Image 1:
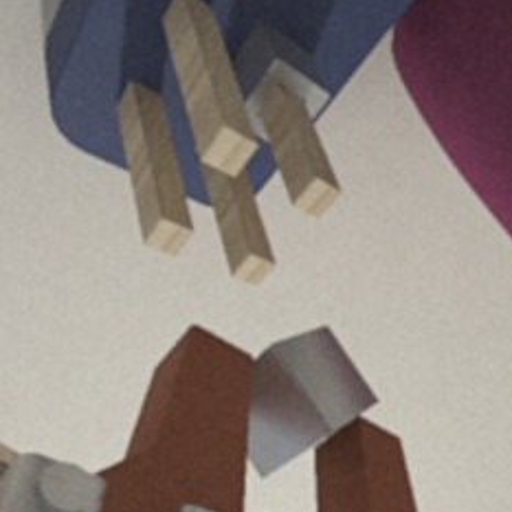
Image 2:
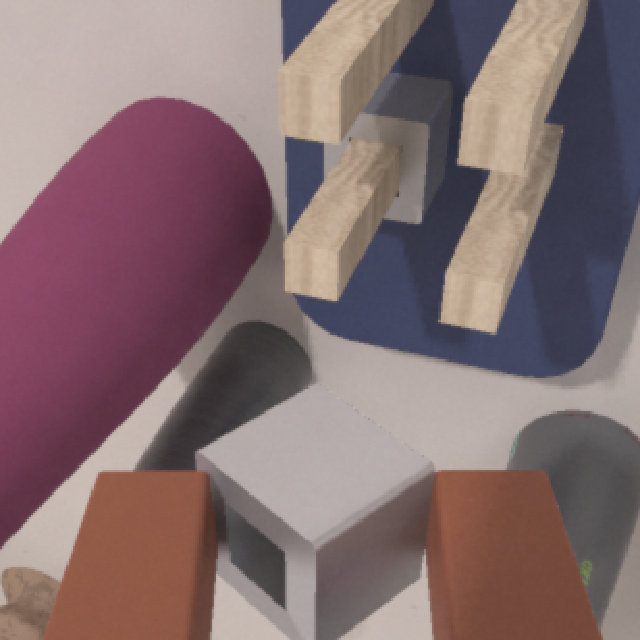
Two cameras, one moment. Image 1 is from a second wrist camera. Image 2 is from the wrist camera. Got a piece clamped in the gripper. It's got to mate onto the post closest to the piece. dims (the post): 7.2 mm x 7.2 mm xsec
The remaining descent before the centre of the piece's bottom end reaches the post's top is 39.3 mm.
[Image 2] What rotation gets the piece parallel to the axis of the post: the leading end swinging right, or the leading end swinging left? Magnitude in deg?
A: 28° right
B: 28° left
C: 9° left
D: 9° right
B
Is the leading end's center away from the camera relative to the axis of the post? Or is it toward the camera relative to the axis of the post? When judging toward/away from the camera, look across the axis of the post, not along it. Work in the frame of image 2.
toward
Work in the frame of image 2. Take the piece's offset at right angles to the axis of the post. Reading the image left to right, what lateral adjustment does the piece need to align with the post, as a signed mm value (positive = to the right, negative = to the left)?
+2.6 mm
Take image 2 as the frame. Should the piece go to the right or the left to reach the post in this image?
The right
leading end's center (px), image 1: [268, 361]
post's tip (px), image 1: [229, 152]
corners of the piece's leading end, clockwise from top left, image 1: [207, 400], [271, 342], [328, 322], [266, 376]
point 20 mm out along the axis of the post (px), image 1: [256, 237]
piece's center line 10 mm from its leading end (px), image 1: [305, 416]
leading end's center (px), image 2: [369, 482]
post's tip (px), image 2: [470, 304]
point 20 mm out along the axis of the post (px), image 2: [429, 405]
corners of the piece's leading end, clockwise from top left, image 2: [315, 379], [438, 464], [421, 580], [314, 496]
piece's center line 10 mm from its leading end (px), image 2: [291, 534]
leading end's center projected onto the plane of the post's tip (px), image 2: [466, 260]
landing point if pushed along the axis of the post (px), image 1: [217, 182]
